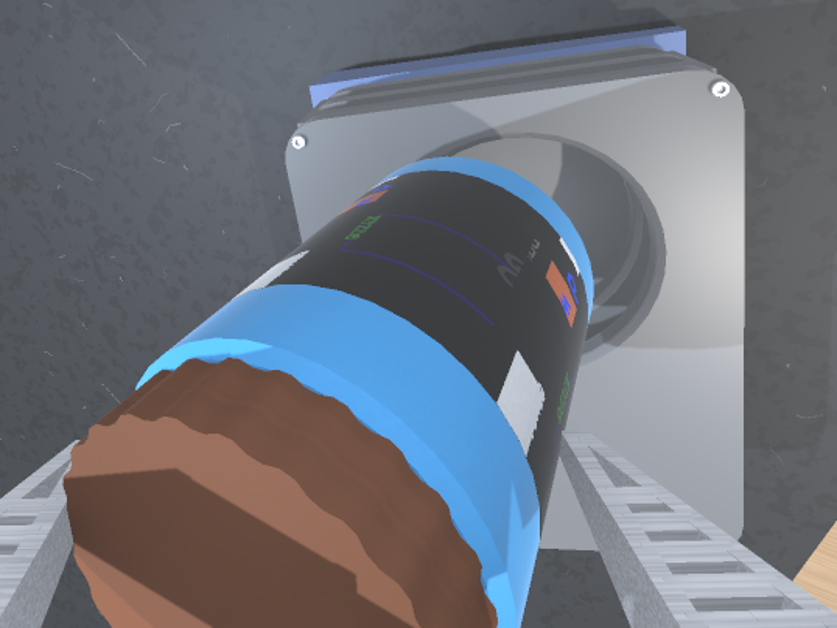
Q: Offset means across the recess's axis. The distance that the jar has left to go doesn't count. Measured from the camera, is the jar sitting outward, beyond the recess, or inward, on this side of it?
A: Inward

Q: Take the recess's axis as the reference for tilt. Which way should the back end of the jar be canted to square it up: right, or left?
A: It should be canted right.

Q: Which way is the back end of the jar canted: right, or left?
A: It's canted left.

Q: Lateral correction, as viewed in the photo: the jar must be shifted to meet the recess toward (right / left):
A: Right

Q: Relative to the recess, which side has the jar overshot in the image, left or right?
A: Left

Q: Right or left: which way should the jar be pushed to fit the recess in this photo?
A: It should be pushed to the right.
